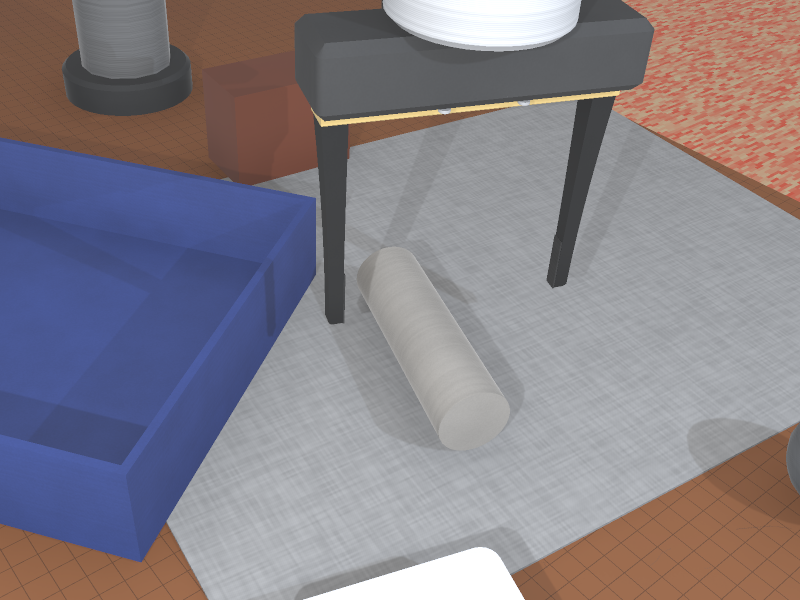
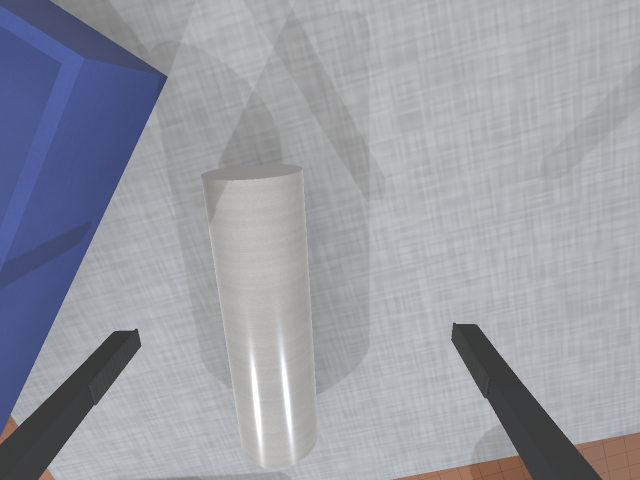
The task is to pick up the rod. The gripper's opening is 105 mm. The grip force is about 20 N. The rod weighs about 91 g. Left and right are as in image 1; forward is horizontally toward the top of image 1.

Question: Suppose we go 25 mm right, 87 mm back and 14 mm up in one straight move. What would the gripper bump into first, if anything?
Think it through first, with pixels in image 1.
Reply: Path of the gripper's tip: (449, 301) to (526, 409)
Height above the table: 35 mm to 49 mm
Nothing is in the way.
Answer: Nothing
